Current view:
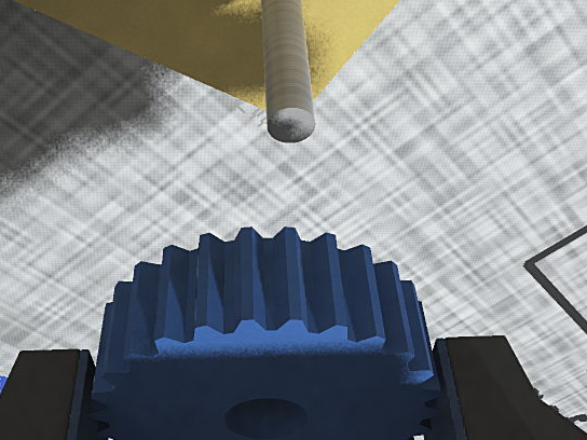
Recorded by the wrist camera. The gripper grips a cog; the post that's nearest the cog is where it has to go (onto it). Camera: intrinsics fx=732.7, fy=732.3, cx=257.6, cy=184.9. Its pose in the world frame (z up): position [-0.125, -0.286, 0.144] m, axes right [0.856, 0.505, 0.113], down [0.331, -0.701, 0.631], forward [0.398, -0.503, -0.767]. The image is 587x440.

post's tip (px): [291, 125]
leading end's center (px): [263, 331]
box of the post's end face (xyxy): [267, 107, 315, 142]
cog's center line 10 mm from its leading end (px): [265, 393]
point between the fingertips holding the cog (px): [263, 375]
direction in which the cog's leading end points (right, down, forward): [-0.02, -0.71, 0.71]
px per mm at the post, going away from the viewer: 4.2
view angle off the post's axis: 44 degrees
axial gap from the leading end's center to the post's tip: 37.7 mm
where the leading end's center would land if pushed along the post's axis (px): [257, 148]
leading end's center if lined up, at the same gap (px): [305, 310]
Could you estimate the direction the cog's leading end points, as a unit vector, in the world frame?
[0.03, 0.13, -0.99]
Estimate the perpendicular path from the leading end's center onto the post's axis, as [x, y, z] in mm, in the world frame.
[2.2, 7.7, 1.3]
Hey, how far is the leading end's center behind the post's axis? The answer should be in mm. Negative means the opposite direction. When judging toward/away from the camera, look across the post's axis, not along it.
5.2
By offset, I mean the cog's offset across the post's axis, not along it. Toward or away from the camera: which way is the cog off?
Away from the camera
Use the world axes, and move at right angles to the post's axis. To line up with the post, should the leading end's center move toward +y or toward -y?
+y
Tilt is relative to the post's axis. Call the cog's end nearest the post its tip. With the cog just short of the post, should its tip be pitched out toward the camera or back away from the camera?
Out toward the camera
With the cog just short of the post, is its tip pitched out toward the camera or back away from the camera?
Back away from the camera
